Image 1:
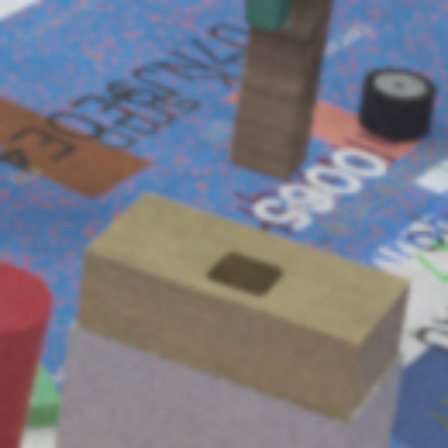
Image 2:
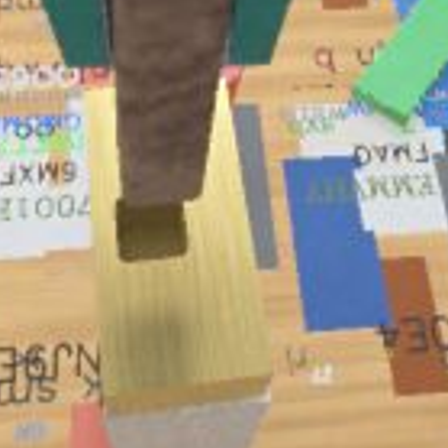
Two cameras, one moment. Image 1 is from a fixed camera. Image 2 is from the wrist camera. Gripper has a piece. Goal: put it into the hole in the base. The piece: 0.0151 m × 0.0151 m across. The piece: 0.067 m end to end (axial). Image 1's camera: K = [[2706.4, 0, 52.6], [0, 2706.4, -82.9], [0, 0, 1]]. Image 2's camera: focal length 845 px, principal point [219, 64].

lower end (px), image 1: [267, 161]
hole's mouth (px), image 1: [245, 273]
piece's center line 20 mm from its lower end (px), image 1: [280, 83]
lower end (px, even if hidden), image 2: [159, 167]
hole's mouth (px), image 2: [151, 226]
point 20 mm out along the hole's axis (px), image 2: [148, 186]
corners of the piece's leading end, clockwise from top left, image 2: [118, 137], [191, 131], [201, 198], [125, 206]
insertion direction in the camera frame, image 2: [-0.04, 0.55, 0.84]
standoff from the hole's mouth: 29 mm
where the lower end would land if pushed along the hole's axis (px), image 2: [161, 227]
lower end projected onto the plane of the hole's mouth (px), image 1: [251, 270]

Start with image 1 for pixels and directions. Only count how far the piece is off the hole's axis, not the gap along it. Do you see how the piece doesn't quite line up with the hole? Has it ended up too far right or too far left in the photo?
It's ended up too far right.

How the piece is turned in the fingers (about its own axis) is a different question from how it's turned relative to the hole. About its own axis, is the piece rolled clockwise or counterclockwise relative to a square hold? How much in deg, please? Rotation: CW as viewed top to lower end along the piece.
counterclockwise, 6°

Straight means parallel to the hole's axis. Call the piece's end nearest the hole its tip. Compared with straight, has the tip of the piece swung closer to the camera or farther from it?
closer

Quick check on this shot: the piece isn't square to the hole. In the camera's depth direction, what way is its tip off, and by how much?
Toward the camera, 2°

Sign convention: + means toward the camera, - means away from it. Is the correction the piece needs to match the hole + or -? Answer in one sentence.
The correction is +.

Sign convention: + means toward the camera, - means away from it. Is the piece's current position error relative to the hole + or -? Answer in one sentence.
The error is -.
